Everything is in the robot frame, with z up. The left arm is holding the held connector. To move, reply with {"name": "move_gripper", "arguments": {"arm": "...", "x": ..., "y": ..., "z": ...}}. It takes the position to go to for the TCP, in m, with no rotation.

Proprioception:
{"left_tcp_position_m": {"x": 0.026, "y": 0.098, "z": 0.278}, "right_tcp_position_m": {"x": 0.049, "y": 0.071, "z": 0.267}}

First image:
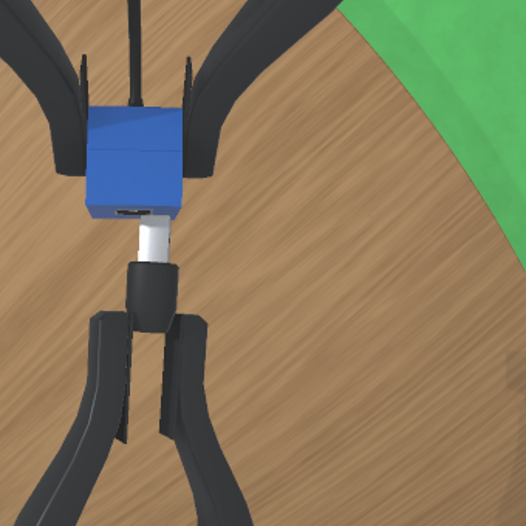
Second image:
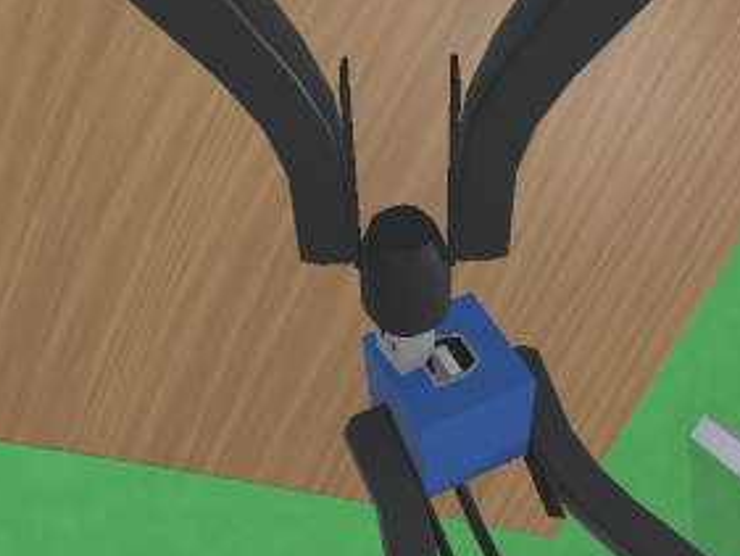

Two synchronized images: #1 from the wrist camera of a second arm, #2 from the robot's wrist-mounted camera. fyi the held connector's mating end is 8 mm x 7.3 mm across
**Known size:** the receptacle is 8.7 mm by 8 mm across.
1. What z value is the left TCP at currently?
0.278
